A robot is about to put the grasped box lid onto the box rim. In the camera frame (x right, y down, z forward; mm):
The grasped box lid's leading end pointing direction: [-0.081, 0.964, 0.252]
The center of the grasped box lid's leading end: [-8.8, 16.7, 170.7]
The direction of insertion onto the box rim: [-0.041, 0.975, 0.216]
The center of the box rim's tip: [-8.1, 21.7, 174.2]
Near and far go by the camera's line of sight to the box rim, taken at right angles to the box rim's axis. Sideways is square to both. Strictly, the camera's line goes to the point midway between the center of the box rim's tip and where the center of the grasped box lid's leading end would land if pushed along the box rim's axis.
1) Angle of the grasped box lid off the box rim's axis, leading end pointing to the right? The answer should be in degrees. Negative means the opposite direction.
-2.2

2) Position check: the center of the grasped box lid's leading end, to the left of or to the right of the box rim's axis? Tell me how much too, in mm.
left, 1.0 mm

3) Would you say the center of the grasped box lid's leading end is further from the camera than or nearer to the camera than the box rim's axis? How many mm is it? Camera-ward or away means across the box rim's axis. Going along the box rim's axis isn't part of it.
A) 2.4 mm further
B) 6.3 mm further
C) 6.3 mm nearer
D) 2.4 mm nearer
D

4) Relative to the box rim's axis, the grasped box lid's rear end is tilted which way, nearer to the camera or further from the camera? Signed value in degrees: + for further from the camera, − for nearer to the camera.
-2.2
